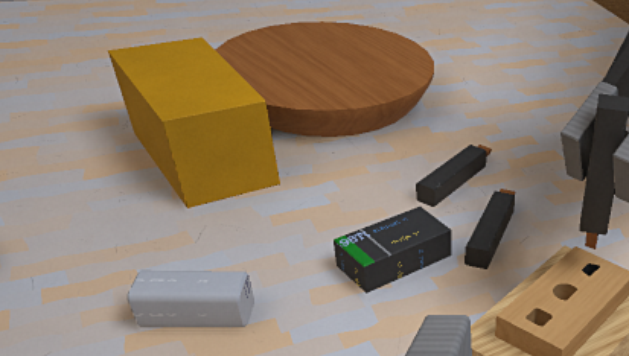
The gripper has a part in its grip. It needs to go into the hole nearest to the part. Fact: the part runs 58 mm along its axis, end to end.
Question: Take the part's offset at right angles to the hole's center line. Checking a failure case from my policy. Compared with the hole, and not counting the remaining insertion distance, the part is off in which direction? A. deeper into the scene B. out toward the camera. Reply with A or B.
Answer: A
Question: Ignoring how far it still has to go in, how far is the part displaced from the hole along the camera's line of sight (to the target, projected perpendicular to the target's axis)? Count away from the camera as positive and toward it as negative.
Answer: +1.6 mm
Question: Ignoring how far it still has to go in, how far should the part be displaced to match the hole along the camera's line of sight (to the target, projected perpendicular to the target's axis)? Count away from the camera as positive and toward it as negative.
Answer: -1.6 mm
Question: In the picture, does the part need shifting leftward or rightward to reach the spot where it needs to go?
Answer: It needs shifting rightward.
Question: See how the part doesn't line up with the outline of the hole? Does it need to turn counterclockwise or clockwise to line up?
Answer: clockwise
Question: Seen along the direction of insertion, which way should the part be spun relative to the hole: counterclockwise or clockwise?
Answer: It should be spun clockwise.
